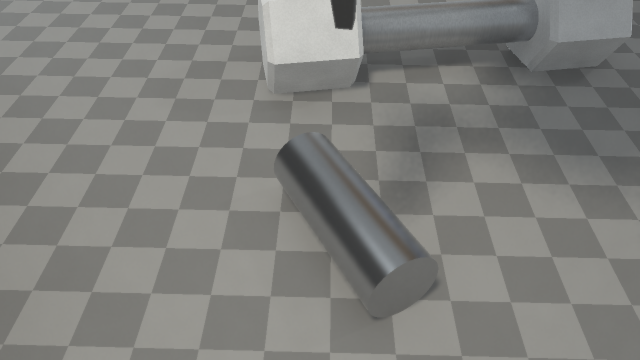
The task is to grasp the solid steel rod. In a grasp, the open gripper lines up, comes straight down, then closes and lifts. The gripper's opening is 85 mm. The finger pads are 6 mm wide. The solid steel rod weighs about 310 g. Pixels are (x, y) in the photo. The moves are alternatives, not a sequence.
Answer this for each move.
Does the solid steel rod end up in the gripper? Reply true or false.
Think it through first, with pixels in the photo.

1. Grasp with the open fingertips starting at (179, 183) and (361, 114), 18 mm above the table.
Way in: clear.
Between the pads: nothing. They close 4 mm to the side of it.
Answer: false

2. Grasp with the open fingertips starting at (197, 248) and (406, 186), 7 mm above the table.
Way in: clear.
The fingers overlap it by 19 mm from their tips.
Width at the pads: 27 mm
Once gripped, the pads press on it about 10° from head-on.
Weight: about 310 g
Center of mass: (347, 215), 11 mm horizontally from the middle of where it's gripped
The pads can hold that.
Answer: true

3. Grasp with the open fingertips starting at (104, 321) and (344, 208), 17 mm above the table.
Way in: a finger hits the solid steel rod at (351, 193).
Answer: false

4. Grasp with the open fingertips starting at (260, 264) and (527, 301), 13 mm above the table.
Way in: clear.
The fingers overlap it by 14 mm from their tips.
They meet a corner or a slope.
That's too steep for friction to hold.
Answer: false

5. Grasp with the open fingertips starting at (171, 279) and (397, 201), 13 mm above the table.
Way in: clear.
The fingers overlap it by 14 mm from their tips.
Width at the pads: 26 mm
Once gripped, the pads press on it head-on.
Weight: about 310 g
Center of mass: (347, 215), 1 mm horizontally from the middle of where it's gripped
The pads can hold that.
Answer: true

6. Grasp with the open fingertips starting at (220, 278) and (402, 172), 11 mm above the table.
Way in: clear.
The fingers overlap it by 15 mm from their tips.
Width at the pads: 27 mm
Once gripped, the pads press on it about 5° from head-on.
Weight: about 310 g
Center of mass: (347, 215), 6 mm horizontally from the middle of where it's gripped
The pads can hold that.
Answer: true

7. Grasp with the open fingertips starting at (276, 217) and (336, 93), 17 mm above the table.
Way in: clear.
The fingers overlap it by 9 mm from their tips.
They only catch its edge, so the first finger pushes it aside.
Answer: false

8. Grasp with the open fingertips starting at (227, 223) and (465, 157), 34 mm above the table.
Way in: clear.
Between the pads: nothing. They close 7 mm short of it.
Answer: false
